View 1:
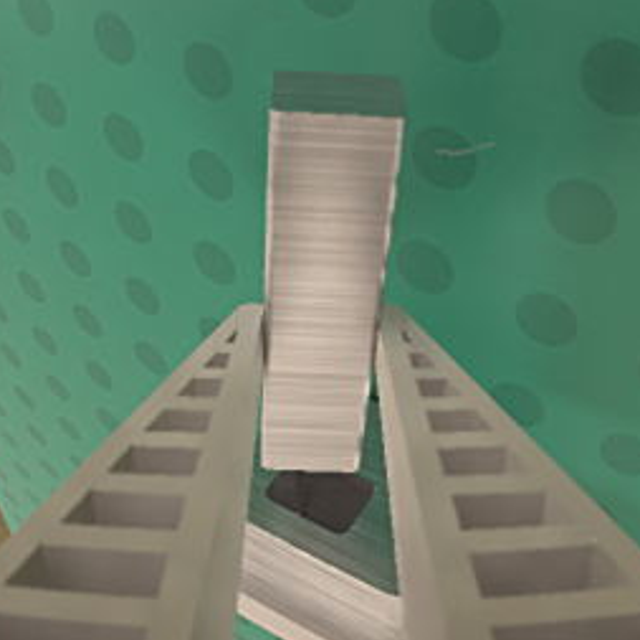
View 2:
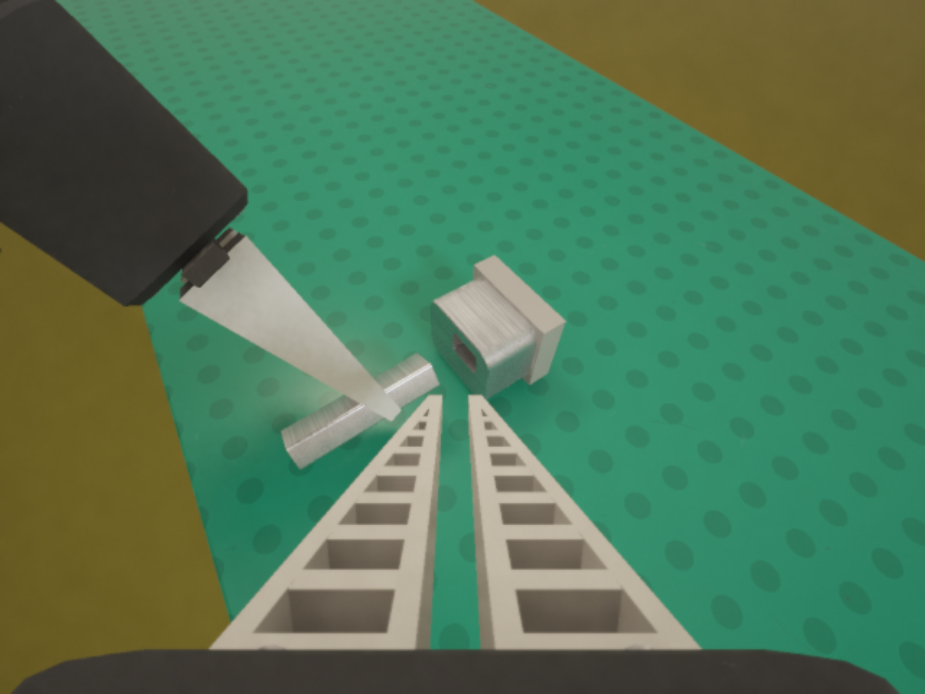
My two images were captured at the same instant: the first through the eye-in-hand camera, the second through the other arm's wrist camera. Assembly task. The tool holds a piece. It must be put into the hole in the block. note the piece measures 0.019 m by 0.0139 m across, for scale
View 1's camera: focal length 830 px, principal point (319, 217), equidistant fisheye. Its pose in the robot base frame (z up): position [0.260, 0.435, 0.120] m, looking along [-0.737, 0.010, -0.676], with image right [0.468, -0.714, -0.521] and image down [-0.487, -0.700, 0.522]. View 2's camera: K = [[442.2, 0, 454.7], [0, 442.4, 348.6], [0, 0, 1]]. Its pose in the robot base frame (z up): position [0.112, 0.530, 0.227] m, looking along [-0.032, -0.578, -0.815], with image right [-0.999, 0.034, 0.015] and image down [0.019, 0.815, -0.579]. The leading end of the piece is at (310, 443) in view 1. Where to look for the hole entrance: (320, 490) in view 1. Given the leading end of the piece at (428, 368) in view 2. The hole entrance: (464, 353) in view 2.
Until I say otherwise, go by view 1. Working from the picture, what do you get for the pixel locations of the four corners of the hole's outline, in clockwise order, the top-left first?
(299, 446), (379, 485), (343, 538), (260, 495)

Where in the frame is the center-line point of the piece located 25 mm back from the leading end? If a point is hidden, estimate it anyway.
(317, 353)

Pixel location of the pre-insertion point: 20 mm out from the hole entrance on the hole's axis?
(320, 436)

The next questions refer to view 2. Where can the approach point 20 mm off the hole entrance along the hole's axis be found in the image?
(433, 371)

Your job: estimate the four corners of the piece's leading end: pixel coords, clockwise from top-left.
(416, 352), (430, 363), (440, 386), (425, 373)

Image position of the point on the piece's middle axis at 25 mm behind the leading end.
(385, 393)

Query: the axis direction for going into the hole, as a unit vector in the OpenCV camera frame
[0.82, -0.46, 0.34]

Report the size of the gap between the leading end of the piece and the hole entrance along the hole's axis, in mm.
22.8

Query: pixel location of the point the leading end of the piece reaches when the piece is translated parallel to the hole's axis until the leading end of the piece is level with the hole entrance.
(464, 348)

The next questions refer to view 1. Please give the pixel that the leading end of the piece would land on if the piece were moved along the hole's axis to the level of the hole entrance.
(311, 505)

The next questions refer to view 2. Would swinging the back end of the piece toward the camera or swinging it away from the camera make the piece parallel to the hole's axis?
toward

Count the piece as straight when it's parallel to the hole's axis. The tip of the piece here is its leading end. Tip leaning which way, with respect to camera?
Toward the camera.

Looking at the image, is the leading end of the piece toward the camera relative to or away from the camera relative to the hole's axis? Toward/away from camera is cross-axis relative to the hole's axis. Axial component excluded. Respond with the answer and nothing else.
toward

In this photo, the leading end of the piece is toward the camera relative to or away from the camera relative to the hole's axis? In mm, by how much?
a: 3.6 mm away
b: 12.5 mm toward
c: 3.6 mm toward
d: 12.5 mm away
c

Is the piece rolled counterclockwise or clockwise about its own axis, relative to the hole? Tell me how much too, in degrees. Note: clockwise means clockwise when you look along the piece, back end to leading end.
31.4° counterclockwise

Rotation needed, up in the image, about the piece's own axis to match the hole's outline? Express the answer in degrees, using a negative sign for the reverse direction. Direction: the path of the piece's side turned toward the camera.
-31.4

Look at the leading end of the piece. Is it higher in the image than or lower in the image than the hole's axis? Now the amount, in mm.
2.3 mm higher

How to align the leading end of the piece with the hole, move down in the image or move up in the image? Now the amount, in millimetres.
2.3 mm down

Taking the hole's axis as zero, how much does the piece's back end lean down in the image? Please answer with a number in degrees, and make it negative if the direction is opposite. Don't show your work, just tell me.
0.8

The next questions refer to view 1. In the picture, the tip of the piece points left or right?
left
